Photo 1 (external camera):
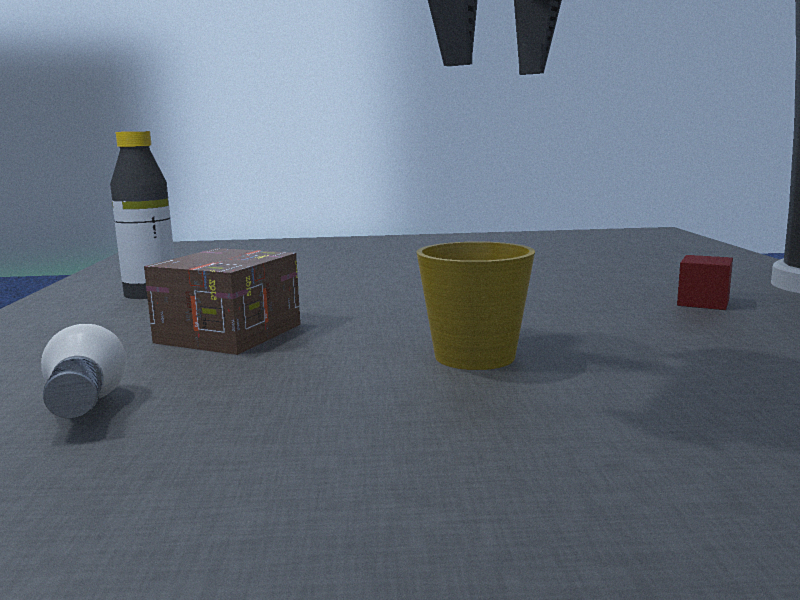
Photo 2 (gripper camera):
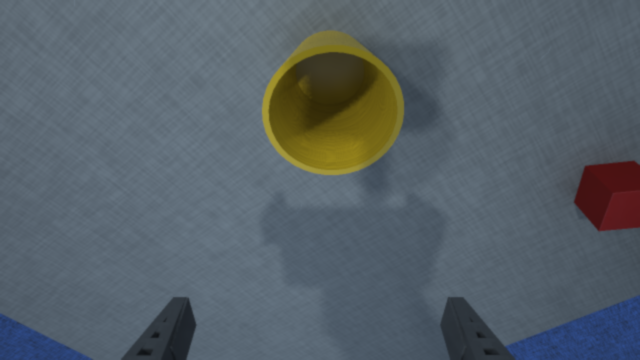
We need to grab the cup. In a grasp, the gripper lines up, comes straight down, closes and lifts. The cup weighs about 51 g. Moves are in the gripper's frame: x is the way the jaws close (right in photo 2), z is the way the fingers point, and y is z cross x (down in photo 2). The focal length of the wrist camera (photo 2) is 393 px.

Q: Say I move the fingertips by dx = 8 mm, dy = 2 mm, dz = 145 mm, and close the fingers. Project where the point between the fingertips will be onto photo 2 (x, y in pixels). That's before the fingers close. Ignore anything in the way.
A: (331, 121)

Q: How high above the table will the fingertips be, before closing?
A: 35 mm

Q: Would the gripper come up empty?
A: No.

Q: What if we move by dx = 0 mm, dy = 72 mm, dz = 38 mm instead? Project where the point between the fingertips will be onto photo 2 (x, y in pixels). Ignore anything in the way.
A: (318, 336)

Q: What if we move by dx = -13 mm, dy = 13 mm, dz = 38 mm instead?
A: (288, 255)

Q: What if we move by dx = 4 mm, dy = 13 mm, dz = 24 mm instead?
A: (327, 280)

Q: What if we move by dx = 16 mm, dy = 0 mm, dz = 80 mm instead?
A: (349, 176)

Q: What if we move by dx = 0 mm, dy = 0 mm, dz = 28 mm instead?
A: (318, 251)

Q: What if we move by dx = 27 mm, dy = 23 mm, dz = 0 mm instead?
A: (392, 351)
